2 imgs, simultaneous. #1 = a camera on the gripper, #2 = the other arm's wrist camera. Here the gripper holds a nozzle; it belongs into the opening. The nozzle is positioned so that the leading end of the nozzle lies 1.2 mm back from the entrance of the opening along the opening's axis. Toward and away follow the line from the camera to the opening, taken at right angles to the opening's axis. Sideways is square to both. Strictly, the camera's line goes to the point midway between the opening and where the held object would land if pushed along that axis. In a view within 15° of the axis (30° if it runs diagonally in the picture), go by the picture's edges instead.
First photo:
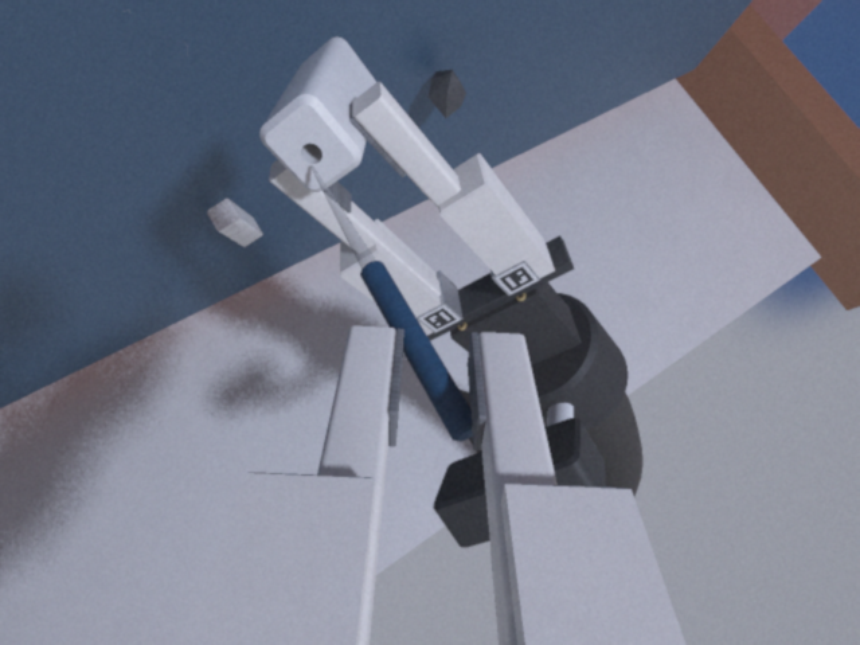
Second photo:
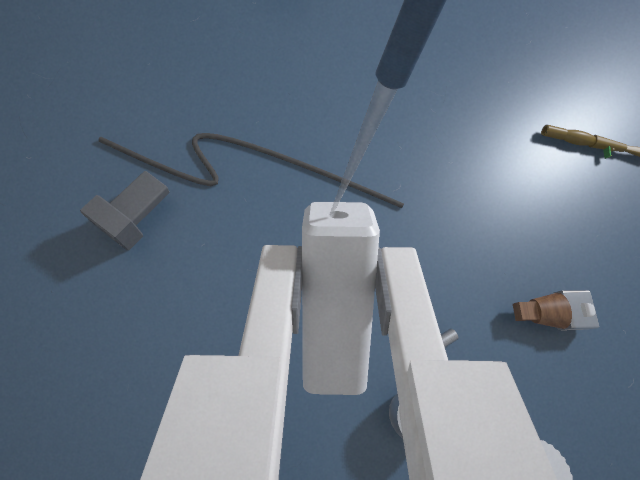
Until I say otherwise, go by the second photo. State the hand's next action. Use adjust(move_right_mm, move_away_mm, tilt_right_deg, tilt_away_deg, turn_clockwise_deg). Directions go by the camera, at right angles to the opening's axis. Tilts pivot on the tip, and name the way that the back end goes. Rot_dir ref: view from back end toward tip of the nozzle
adjust(2.4, 3.0, -15, 28, 0)
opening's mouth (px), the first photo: (311, 153)
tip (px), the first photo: (311, 166)
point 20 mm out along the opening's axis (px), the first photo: (299, 182)
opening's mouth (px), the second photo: (338, 214)
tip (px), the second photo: (331, 214)
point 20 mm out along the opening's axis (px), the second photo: (340, 155)
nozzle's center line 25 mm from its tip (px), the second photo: (355, 158)
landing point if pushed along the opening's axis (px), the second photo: (330, 217)
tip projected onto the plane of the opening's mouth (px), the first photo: (312, 164)

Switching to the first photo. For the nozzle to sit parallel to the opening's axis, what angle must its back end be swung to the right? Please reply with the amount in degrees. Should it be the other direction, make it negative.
-31.7
